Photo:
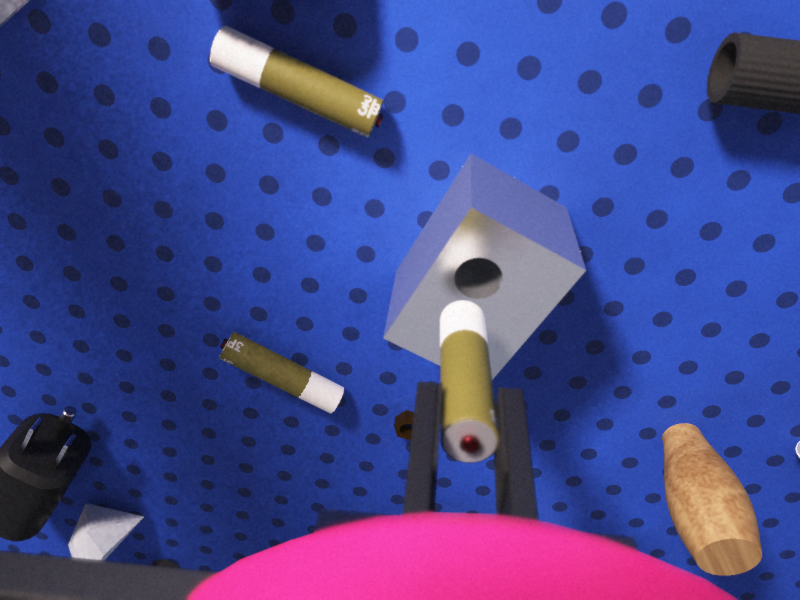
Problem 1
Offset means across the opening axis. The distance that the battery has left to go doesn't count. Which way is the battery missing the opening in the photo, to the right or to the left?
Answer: It's missing it to the left.
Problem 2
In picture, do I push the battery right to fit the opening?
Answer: Yes
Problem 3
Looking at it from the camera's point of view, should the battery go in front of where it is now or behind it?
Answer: front
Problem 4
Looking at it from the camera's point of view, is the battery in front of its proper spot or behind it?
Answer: behind
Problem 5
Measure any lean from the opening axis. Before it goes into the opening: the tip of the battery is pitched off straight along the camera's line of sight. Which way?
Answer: Away from the lens
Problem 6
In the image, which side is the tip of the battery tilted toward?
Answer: Left
